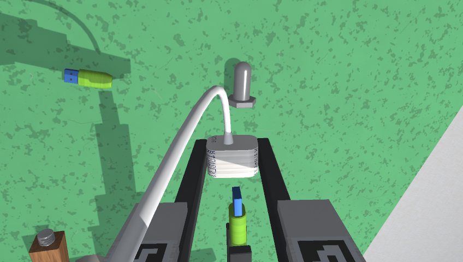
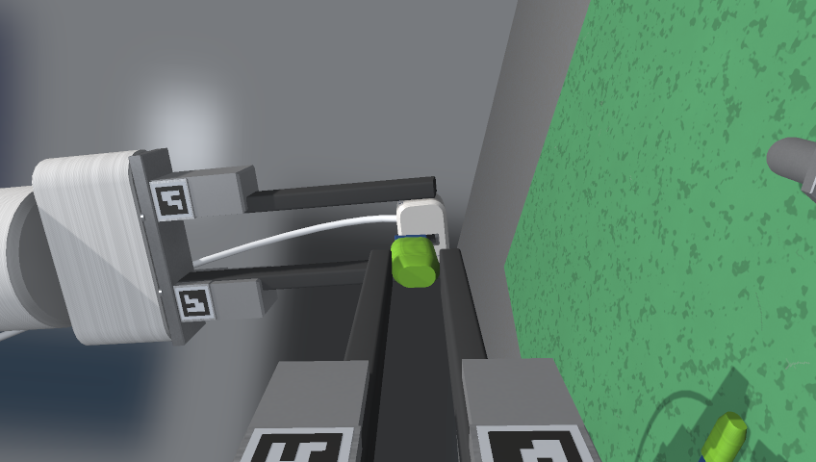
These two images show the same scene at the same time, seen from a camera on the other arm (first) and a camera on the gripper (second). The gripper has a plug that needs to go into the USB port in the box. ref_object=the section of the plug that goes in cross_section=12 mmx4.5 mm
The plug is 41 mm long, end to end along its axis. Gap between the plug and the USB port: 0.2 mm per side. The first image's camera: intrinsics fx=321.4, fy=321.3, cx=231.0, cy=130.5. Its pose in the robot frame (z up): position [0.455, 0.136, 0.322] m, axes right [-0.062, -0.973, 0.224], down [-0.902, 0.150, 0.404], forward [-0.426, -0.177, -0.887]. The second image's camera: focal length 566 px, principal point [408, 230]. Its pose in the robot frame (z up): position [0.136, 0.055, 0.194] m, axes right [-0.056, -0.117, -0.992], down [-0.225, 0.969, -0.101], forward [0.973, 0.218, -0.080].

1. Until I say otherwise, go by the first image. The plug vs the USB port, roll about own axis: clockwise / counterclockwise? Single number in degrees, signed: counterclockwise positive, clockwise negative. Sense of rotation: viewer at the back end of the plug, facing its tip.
-5

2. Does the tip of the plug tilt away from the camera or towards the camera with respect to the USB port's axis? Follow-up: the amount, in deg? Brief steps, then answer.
Tip at [236, 192]
30 mm back along its center line: [237, 233]
If it were straight, that would be at [237, 234]
The difference has a component of 1.3 px away from the camera
At about 1.12 px/mm, that's 1.3 / 1.12 = 1.2 mm
Its back end leans asin(1.2 / 30) = 2° that way, so its tip points towards the camera
So: Towards, 2°

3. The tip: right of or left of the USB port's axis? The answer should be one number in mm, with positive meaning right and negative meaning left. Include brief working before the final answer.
Tip at [236, 192], USB port at [228, 170]
Gap along the axis ≈ 11.7 mm
Pushed straight in, it lands at [236, 174]
Its miss has a component of 7.5 px right
Scale that way ≈ 1.78 px/mm
Offset = 7.5 / 1.78 = 4.2 mm
So: +4.2

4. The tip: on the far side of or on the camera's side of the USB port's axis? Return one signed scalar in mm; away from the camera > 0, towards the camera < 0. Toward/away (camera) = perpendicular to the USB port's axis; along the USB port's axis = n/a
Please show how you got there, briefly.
The first image: tip at [236, 192], USB port at [228, 170]
The second image: tip at [410, 240], USB port at [423, 240]
Let g be the gap along the axis, d the offset away from the first image's camera, and s the offset to the right in the first image
s ≈ 4.2 mm
In the first image it looks 12.8 mm out along the axis: 0.87 g - 0.49 d + 0.01 s = 12.8
In the second image it looks -5.1 mm across the axis (right is positive): 1.0 d + 0.04 s = -5.1
Solving: g = 11.7 mm, d = -5.3 mm
So: -5.3
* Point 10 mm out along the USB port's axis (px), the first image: [229, 185]
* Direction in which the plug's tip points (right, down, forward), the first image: [-0.03, -0.91, -0.42]
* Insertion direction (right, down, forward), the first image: [-0.02, -0.92, -0.38]
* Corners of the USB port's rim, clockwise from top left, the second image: [407, 236], [438, 233], [439, 245], [409, 248]
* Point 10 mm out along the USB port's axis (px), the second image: [424, 248]
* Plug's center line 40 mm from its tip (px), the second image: [417, 275]
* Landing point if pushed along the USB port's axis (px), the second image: [410, 232]

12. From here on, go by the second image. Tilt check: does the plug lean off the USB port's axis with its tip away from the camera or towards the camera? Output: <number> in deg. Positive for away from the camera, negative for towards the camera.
0

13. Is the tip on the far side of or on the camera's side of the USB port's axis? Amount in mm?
Camera's side, 4.2 mm
